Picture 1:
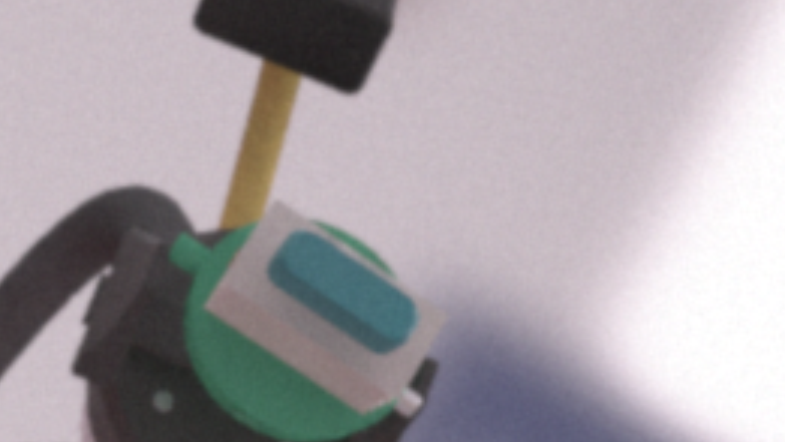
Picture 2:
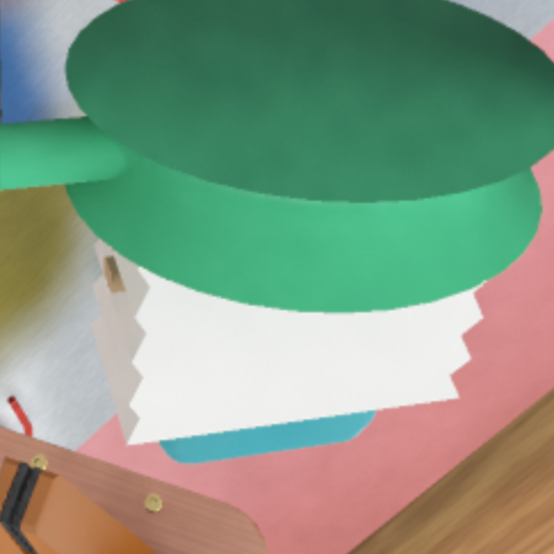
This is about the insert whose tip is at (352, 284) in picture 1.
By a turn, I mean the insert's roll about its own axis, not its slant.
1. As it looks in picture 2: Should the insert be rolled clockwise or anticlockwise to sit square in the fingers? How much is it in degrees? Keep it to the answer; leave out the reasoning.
12° clockwise
